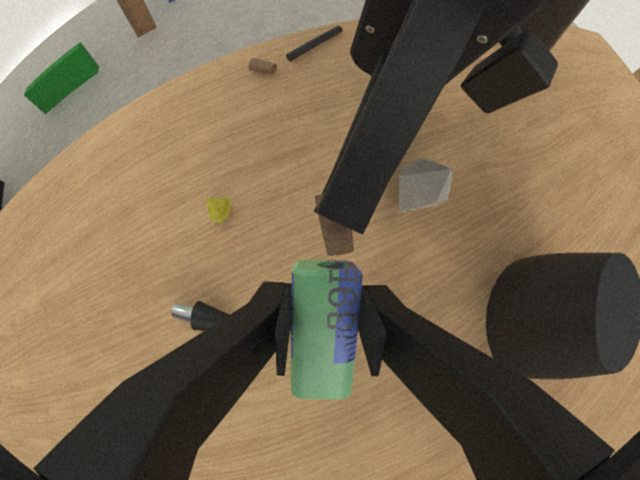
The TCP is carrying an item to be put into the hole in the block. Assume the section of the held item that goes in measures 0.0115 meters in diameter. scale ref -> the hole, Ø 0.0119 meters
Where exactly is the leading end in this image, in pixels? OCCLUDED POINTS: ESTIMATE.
x=340, y=252

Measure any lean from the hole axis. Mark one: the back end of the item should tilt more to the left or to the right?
right

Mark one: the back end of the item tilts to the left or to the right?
left

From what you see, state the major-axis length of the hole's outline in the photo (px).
32

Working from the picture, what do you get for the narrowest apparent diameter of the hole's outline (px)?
6

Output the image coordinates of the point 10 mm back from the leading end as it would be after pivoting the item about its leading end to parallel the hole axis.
x=342, y=225

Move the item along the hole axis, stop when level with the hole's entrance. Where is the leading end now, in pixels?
x=339, y=264

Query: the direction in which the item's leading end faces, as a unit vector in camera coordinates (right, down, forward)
[0.17, 0.98, 0.12]

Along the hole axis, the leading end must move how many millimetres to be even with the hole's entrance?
5 mm

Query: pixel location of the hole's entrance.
x=332, y=265

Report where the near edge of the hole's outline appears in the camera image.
x=332, y=268

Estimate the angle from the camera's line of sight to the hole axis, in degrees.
78

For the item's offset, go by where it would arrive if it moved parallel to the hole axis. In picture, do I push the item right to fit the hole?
No

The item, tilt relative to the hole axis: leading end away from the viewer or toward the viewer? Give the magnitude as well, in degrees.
1 degree away
